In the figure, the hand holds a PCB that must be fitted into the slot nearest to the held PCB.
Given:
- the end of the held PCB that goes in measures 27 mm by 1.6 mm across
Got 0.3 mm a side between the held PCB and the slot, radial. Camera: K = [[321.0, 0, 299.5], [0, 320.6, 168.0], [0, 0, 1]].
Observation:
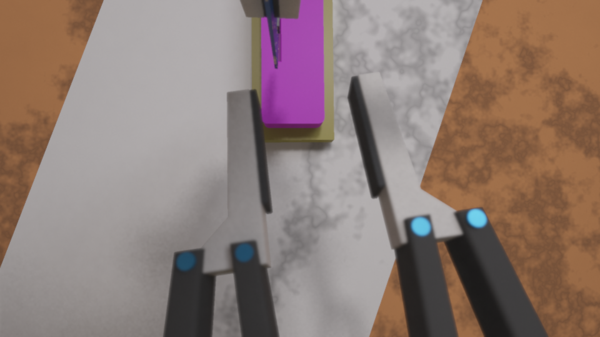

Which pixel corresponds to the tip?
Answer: [276, 43]
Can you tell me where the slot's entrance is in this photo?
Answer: [278, 40]
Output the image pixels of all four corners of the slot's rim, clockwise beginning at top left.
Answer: [277, 19], [280, 19], [280, 61], [277, 61]
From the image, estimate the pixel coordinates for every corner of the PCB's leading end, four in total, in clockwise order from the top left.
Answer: [276, 17], [279, 17], [277, 68], [274, 68]
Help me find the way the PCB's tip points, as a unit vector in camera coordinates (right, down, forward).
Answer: [-0.03, 0.03, 1.00]
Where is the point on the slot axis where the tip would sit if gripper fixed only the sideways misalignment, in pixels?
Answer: [275, 7]
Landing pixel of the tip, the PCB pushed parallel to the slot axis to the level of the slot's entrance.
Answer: [279, 69]
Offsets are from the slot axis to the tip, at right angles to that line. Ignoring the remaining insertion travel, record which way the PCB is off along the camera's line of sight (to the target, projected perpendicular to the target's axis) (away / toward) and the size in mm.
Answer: Toward, 19.2 mm
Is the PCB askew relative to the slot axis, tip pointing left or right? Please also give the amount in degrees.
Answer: 0 degrees
